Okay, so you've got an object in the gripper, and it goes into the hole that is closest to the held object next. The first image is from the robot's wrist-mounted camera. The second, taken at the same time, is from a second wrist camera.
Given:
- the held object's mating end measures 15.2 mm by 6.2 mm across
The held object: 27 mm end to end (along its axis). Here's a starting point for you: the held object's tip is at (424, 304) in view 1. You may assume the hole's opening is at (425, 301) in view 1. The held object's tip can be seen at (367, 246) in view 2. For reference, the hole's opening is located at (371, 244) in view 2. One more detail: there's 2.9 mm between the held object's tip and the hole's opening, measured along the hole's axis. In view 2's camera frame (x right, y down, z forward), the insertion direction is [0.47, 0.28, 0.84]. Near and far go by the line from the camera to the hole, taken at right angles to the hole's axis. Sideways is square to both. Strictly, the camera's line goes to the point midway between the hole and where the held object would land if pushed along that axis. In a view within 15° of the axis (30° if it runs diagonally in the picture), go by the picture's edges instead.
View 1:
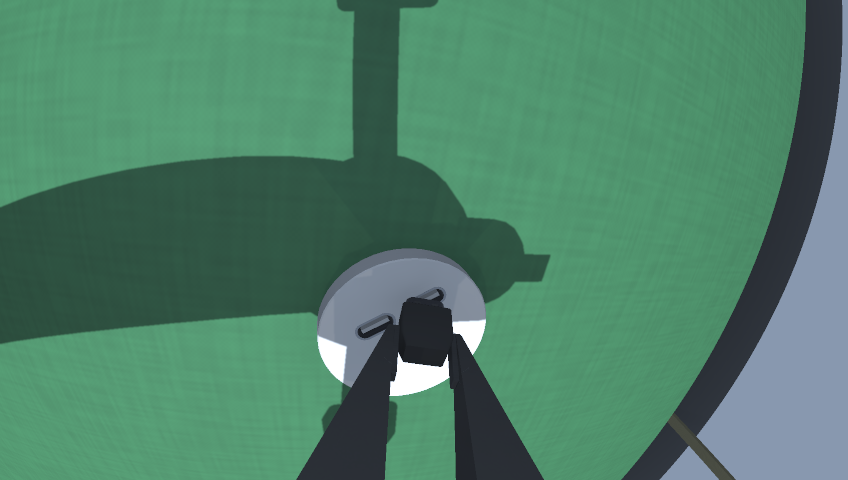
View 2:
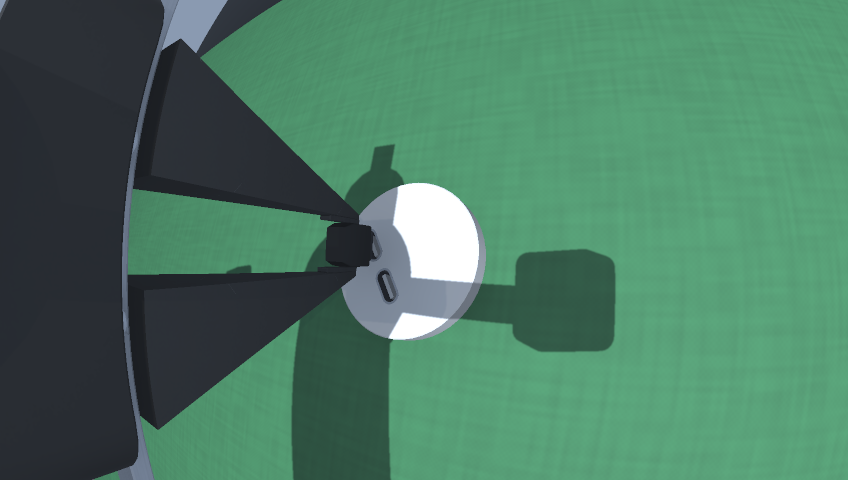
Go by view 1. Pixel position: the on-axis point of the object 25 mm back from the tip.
(424, 351)
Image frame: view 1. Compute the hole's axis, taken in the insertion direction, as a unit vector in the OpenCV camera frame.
[-0.26, -0.39, 0.88]
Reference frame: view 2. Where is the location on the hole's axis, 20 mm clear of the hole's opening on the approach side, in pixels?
(345, 232)
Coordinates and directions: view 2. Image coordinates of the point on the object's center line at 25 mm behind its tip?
(337, 244)
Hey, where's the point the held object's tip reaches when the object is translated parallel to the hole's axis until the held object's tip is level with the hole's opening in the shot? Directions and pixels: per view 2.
(370, 247)
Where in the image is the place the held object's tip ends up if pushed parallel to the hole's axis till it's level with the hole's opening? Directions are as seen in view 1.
(422, 300)
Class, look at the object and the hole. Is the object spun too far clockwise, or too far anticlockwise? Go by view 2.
clockwise
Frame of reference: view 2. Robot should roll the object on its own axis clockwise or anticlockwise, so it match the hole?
anticlockwise
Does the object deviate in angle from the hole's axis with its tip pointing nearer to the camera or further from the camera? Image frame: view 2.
Further
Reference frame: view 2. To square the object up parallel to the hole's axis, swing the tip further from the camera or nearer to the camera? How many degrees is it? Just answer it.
Nearer, 13.0 deg
